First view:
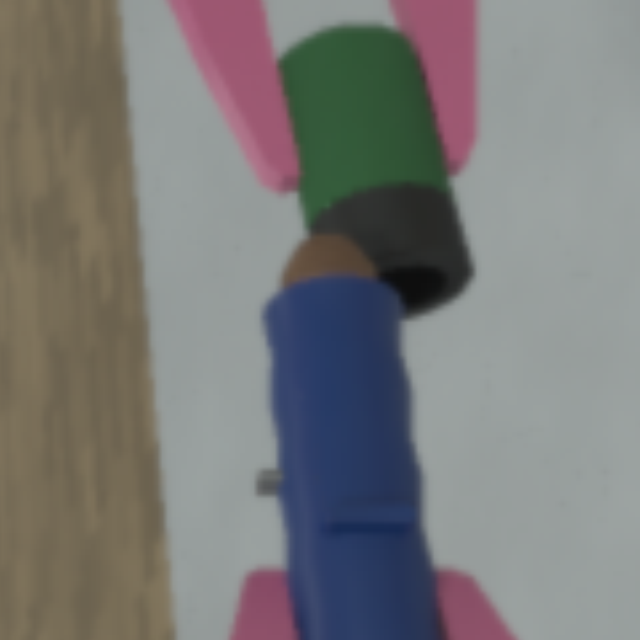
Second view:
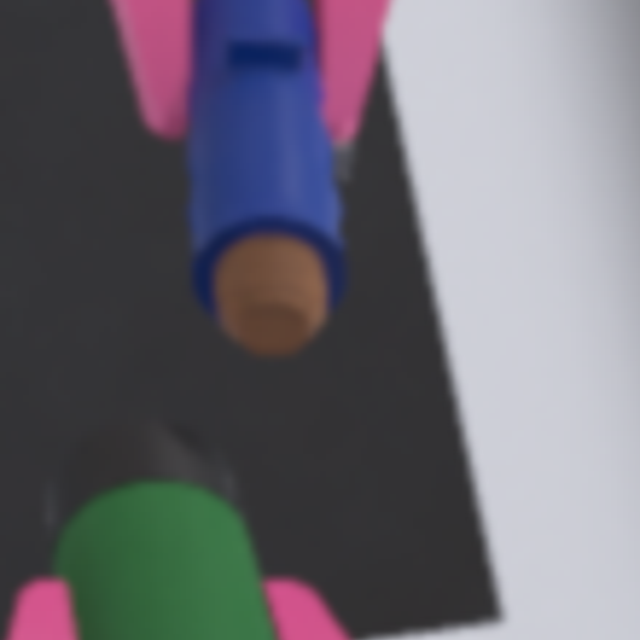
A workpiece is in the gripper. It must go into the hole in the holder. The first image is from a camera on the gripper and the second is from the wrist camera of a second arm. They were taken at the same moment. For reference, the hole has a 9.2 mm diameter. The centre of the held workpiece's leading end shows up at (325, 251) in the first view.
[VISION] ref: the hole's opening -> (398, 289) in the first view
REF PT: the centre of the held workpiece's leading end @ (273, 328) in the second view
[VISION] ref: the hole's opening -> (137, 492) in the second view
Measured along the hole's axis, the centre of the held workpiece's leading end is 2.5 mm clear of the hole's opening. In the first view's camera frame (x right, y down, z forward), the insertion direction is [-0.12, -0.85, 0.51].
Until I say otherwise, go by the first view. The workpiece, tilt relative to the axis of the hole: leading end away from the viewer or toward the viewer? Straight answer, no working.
away
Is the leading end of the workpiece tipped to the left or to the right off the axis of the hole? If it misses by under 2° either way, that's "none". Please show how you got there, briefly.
Leading end at (325, 251)
30 mm back along its center line: (359, 571)
If it were straight, that would be at (401, 582)
The difference has a component of 38.2 px to the left
At about 12.96 px/mm, that's 38.2 / 12.96 = 2.9 mm
Its rear end leans asin(2.9 / 30) = 6° that way, so its leading end points to the right
Answer: right
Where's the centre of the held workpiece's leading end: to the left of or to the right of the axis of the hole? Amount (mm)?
left, 5.5 mm
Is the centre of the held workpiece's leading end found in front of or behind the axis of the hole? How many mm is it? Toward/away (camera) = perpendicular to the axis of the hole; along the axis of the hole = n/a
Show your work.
The first view: leading end at (325, 251), hole at (398, 289)
The second view: leading end at (273, 328), hole at (137, 492)
Let g be the gap along the axis, d the offset away from the first view's camera, and s the offset to the right in the first view
s ≈ -5.5 mm
In the first view it looks -4.6 mm out along the axis: 0.9 g + 0.44 d + 0.01 s = -4.6
In the second view it looks 9.9 mm out along the axis: 0.64 g - 0.67 d + 0.37 s = 9.9
Solving: g = 2.5 mm, d = -15.4 mm
Answer: in front, 15.4 mm
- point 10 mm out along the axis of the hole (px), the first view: (423, 387)
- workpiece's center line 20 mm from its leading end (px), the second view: (260, 172)
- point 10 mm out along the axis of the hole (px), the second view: (120, 413)
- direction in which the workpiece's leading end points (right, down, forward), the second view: [-0.12, 0.58, -0.81]
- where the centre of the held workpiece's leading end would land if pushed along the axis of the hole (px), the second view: (279, 348)
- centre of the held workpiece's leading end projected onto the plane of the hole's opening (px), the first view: (319, 226)
